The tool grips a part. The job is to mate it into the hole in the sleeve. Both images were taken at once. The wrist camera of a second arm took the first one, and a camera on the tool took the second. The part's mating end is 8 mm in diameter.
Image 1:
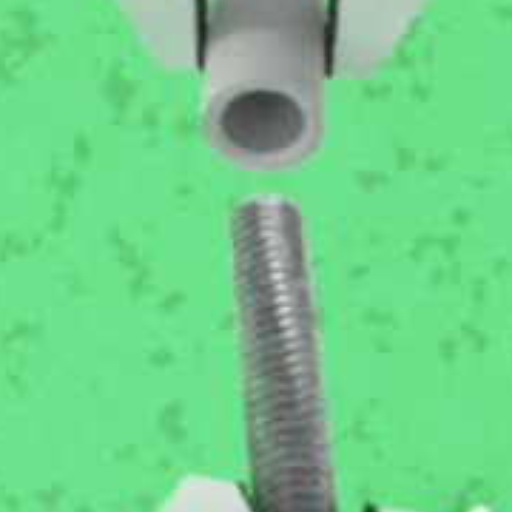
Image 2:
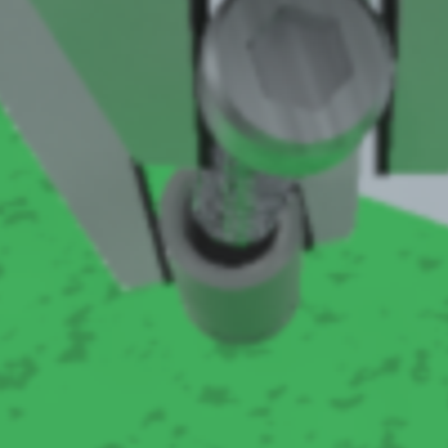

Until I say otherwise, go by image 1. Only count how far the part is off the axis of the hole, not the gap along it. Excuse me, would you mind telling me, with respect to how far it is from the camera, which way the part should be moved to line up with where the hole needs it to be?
Nearer the camera

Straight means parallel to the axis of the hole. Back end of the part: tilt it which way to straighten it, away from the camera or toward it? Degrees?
Toward the camera, 3°

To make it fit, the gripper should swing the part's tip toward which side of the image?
Right

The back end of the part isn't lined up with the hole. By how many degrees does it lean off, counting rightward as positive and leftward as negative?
+6°

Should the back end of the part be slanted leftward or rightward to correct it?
It should be slanted leftward.
